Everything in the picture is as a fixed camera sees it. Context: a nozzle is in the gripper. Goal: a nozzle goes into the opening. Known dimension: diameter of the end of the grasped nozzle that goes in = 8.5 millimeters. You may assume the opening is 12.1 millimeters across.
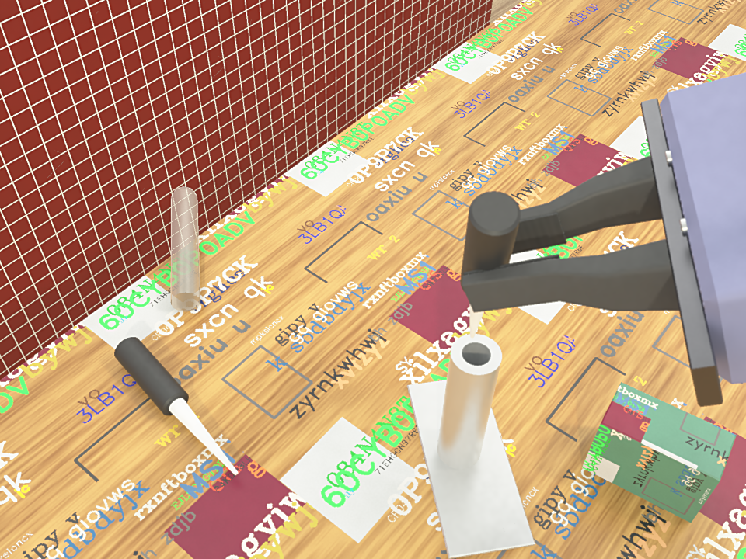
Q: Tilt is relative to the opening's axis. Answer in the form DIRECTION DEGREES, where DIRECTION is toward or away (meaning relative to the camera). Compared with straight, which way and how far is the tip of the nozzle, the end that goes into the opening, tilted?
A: away 16.6
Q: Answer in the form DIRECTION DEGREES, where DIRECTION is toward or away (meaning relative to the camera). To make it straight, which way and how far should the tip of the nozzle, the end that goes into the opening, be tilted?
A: toward 16.6
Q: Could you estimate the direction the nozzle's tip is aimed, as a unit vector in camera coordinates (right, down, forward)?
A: [0.05, 0.43, 0.90]
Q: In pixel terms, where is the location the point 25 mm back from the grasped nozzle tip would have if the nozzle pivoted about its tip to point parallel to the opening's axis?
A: x=479, y=295
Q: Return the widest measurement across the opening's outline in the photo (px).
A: 30
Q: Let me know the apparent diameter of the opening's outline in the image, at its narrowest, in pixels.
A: 23
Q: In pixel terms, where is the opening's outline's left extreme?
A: x=461, y=351
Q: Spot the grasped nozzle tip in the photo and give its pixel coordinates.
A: x=472, y=336
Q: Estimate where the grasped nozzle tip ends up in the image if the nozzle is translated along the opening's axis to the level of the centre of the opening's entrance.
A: x=469, y=353
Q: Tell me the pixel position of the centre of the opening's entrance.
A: x=476, y=353
